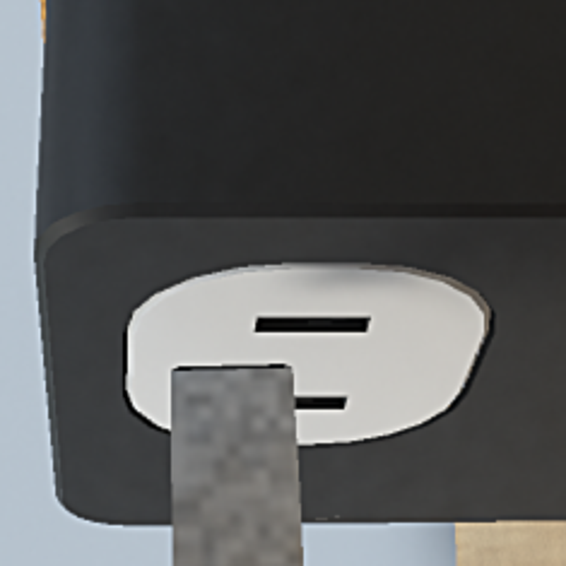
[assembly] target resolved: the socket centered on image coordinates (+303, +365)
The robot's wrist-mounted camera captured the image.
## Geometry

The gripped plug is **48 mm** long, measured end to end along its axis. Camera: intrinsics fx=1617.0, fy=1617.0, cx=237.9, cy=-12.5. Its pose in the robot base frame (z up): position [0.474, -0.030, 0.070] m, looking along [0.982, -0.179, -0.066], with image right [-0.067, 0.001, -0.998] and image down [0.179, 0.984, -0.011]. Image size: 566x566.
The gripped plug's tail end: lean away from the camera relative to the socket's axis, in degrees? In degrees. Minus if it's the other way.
+0.6

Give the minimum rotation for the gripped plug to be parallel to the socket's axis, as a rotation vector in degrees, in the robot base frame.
[0, 0, 1]

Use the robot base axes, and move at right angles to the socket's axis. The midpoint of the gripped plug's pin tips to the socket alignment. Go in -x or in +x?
+x

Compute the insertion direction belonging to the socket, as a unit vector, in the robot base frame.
[0.44, -0.90, 0.00]

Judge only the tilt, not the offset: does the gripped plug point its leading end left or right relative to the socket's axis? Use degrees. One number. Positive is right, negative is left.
-0.1

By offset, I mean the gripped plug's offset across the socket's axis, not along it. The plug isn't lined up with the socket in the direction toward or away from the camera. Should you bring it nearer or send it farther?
Farther

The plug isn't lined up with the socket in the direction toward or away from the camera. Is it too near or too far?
Too near

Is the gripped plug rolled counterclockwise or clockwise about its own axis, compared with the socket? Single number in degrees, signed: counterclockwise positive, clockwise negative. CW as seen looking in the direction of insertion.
+2.7

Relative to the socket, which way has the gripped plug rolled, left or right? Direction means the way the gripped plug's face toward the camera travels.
Left

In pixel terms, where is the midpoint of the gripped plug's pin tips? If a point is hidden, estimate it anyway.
(230, 413)

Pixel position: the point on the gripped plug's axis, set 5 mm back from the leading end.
(233, 503)

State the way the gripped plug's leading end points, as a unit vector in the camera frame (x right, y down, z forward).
[-0.03, -0.81, 0.58]

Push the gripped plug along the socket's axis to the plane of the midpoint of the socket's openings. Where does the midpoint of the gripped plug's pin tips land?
(226, 265)
